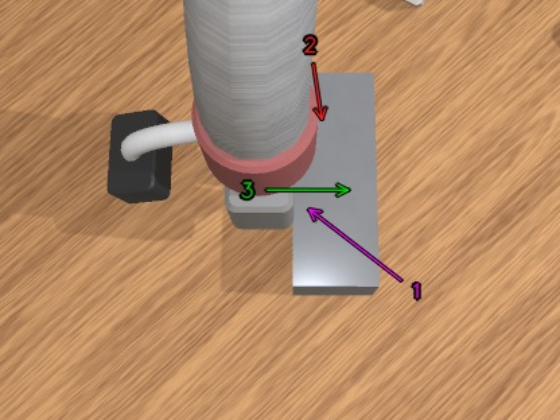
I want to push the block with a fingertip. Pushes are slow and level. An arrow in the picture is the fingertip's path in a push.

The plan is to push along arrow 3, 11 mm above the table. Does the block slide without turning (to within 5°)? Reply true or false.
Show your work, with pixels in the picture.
The push goes from (266, 190) to (348, 190).
In the picture, it goes mostly right.
The center of mass is at (332, 185). Projected to the push's height, it's at (332, 190).
The push's line passes through the center of mass.
Pushing right, through the center of mass, slides it with almost no turn.
Answer: true
